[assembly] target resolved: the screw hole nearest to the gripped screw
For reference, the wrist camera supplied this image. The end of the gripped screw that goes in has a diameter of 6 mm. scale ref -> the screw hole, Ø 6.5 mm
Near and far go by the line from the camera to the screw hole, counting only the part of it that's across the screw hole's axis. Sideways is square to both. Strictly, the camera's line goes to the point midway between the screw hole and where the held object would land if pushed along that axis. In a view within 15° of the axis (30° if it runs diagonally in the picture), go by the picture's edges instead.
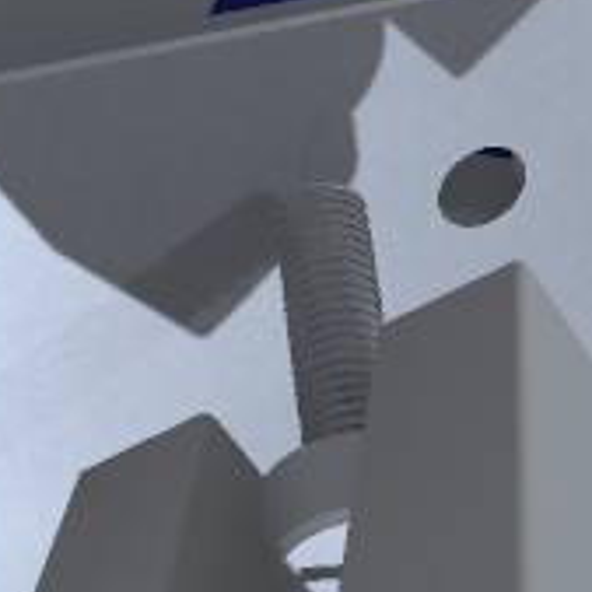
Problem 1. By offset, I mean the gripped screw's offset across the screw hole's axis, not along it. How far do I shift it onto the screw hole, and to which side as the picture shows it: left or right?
9.5 mm to the right
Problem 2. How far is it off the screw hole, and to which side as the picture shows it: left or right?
9.5 mm to the left
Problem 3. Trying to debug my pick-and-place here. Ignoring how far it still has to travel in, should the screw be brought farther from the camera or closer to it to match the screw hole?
Farther
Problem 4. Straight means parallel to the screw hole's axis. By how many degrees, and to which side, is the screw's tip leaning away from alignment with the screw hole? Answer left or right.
19.3 degrees, right
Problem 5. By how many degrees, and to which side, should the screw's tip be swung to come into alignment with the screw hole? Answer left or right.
19.3 degrees, left
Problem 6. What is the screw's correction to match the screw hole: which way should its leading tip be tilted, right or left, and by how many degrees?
Left, 19.3 degrees
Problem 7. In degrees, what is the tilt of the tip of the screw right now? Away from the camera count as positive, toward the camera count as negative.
-1.7°
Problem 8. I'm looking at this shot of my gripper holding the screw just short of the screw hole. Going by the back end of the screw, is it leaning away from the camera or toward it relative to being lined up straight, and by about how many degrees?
Away from the camera, 1.7°
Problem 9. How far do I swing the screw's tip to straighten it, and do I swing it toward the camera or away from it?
1.7°, away from the camera
